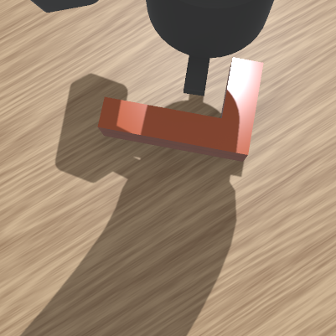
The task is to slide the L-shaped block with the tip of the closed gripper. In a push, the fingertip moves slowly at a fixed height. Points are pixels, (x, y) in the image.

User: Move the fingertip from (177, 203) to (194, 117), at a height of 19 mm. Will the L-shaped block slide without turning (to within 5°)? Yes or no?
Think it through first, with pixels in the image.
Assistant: In the image, it goes mostly up.
The center of mass is at (195, 119).
The push's line passes through the center of mass.
Pushing up, through the center of mass, slides it with almost no turn.
Answer: Yes
